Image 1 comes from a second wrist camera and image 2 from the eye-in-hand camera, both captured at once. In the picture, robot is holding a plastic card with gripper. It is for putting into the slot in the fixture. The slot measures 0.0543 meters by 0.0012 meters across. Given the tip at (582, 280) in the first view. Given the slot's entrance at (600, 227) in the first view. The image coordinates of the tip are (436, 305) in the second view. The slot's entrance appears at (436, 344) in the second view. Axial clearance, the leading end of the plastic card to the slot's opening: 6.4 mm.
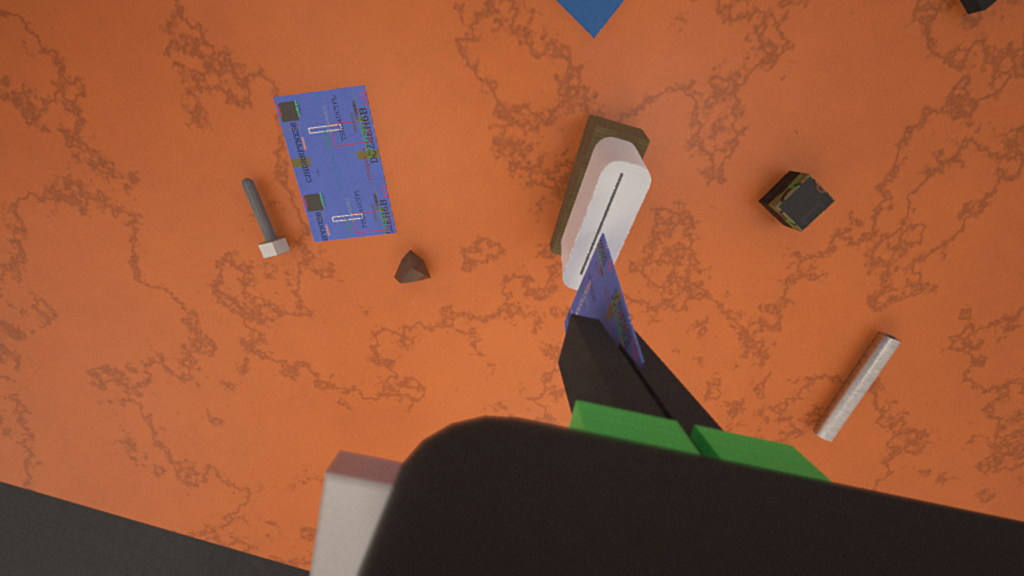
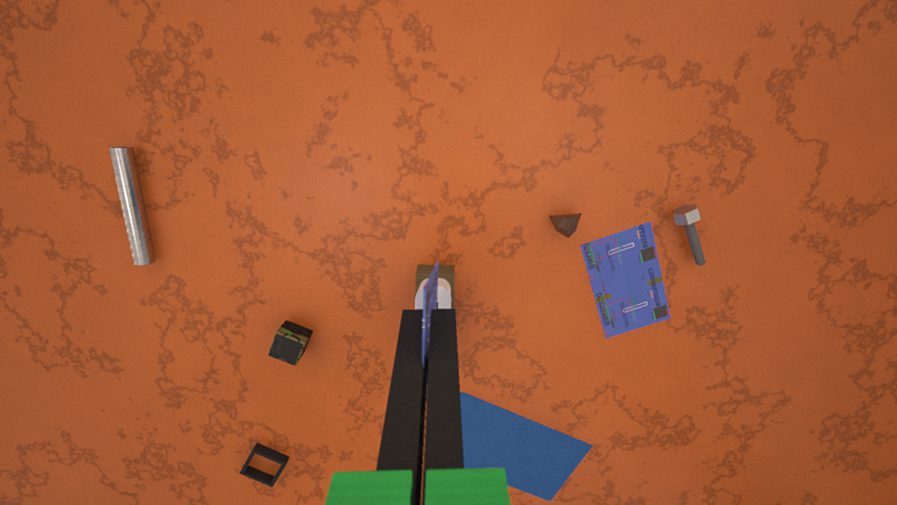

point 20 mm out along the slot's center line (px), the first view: (604, 248)
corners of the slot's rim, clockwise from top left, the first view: (619, 175), (622, 176), (582, 273), (580, 272)
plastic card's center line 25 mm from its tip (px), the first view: (588, 310)
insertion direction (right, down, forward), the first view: [0.08, -0.56, 0.83]
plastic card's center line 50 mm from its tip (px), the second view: (430, 329)
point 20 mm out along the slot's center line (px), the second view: (435, 355)
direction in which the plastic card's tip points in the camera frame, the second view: [0.03, -0.09, 1.00]
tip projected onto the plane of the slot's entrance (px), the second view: (436, 303)
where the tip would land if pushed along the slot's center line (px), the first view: (581, 273)
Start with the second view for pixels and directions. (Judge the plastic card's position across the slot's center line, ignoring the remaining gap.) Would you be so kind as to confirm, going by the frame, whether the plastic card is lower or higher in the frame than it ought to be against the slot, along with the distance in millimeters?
Higher, 26.4 mm
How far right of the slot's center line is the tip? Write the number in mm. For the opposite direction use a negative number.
0.2
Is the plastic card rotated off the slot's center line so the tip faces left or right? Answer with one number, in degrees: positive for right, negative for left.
2
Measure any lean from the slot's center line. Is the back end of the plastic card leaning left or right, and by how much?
Left, 2°
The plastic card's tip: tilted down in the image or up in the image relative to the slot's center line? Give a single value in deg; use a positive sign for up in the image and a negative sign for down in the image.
1
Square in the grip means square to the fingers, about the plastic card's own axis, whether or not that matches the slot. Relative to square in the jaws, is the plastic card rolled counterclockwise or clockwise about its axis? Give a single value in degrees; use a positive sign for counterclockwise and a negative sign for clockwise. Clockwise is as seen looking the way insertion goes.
-3
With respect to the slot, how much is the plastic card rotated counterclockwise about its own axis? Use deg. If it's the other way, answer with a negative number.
-1
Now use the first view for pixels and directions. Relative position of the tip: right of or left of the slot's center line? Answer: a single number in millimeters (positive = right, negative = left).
-11.7
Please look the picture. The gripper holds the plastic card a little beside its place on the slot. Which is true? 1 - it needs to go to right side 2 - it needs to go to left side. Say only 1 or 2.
1
